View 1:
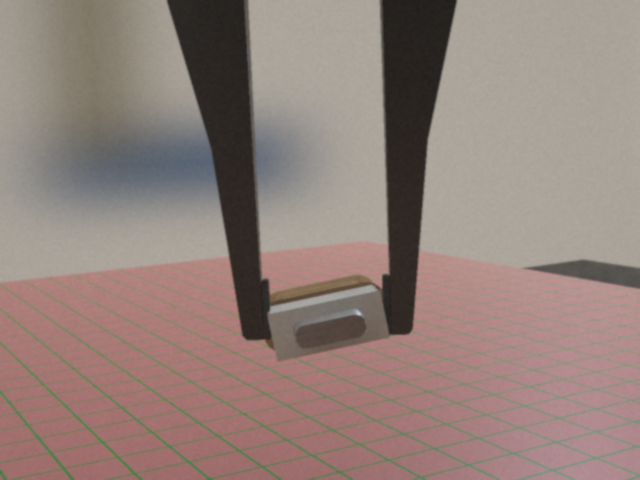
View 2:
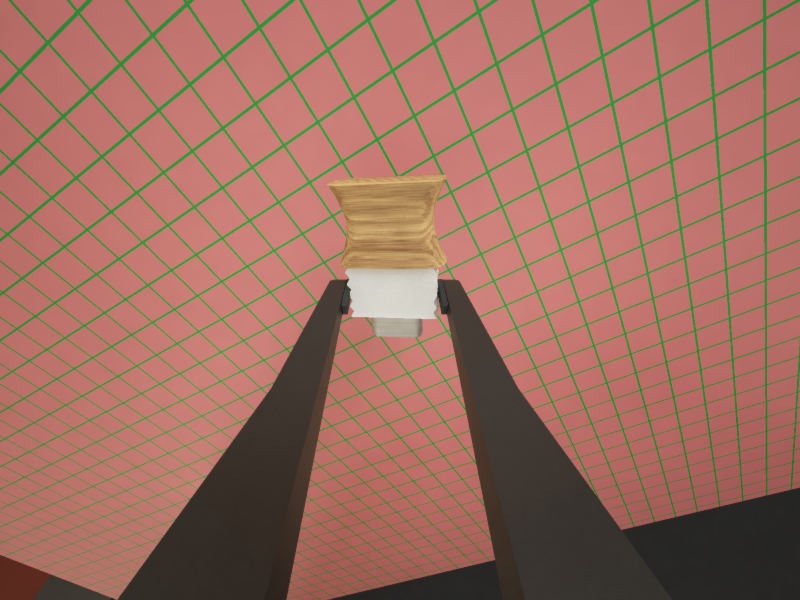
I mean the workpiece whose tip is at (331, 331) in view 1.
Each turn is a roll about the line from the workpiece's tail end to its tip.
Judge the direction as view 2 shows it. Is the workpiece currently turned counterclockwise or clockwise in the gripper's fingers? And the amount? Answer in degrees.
clockwise, 10 degrees
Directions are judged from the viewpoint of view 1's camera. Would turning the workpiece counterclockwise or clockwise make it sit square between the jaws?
clockwise
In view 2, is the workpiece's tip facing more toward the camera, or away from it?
away
